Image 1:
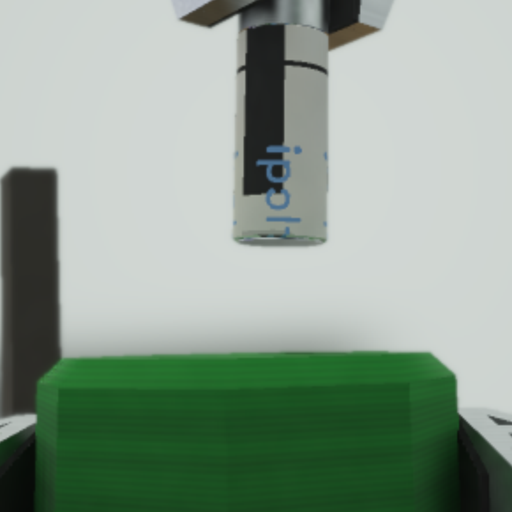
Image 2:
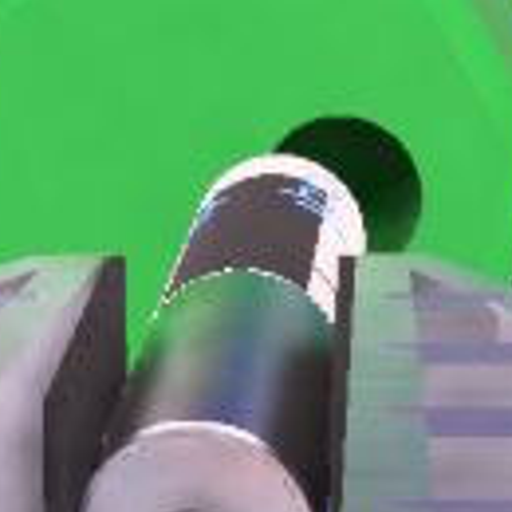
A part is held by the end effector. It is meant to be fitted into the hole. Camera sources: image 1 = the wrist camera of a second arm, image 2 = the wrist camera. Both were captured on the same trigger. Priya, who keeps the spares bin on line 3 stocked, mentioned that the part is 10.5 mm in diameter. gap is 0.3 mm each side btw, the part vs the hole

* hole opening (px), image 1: (305, 353)
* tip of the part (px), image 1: (279, 243)
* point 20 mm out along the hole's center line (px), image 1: (301, 172)
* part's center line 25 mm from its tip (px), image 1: (283, 25)
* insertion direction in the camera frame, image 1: [0.02, 0.98, -0.18]
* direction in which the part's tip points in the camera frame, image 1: [-0.01, 0.98, -0.17]
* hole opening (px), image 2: (340, 196)
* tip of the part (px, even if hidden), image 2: (280, 236)
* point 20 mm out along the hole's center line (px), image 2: (315, 283)
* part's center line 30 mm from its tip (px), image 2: (229, 420)
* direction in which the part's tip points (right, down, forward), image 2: [0.06, -0.05, 1.00]
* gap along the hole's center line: 11.9 mm
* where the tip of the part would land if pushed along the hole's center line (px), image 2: (298, 189)
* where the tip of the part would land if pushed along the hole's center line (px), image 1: (281, 353)
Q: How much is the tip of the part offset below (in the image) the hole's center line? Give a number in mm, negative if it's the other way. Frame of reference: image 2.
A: -0.4
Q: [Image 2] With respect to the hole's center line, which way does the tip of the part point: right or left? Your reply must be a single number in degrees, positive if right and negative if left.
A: -1
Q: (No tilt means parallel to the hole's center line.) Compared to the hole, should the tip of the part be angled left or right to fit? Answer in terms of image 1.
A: Right.
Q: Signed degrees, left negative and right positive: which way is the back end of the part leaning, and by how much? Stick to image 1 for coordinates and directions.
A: +2°
